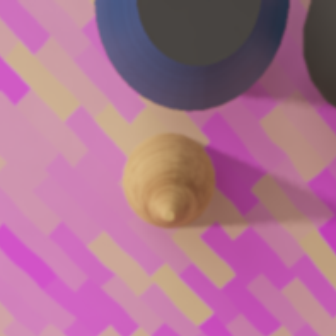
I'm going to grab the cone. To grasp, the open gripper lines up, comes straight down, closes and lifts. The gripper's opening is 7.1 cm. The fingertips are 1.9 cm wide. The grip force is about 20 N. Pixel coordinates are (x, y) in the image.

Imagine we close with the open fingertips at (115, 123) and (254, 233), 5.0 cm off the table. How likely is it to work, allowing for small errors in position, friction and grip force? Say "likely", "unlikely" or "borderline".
borderline
